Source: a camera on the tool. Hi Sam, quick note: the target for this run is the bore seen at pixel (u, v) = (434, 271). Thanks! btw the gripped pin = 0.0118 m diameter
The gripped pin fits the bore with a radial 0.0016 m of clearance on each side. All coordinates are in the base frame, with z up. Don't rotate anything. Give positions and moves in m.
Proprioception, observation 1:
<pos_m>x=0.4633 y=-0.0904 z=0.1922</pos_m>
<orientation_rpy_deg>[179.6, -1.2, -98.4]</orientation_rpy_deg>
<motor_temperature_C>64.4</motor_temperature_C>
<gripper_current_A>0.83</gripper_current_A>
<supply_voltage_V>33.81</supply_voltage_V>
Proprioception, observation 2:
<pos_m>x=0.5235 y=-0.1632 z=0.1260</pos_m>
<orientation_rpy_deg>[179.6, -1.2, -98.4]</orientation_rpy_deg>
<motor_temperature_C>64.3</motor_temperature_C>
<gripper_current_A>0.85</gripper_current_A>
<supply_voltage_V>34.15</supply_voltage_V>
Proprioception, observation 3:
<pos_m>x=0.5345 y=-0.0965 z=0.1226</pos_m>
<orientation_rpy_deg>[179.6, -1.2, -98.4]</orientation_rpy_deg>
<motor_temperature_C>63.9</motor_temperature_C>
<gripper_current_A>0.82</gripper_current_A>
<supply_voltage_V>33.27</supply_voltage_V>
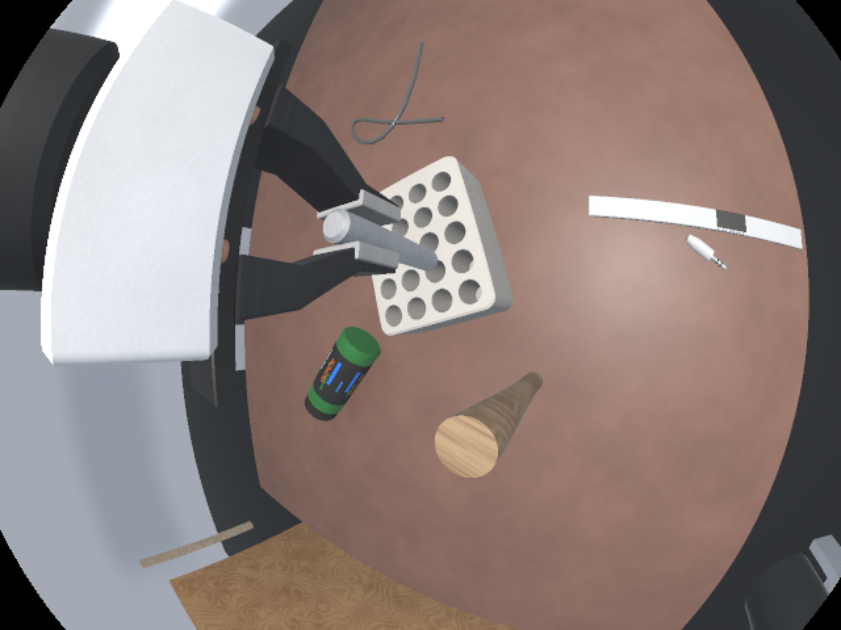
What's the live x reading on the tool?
0.5345

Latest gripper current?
0.82 A

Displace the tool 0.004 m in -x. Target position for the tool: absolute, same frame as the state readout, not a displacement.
x=0.5305 y=-0.0965 z=0.1226

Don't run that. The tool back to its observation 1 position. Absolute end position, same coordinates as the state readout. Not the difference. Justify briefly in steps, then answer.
Now at x=0.5345 y=-0.0965 z=0.1226
Move by x=-0.0712 y=0.0061 z=0.0696
x: 0.5345 - 0.0712 = 0.4633
y: -0.0965 + 0.0061 = -0.0904
z: 0.1226 + 0.0696 = 0.1922
So: x=0.4633 y=-0.0904 z=0.1922
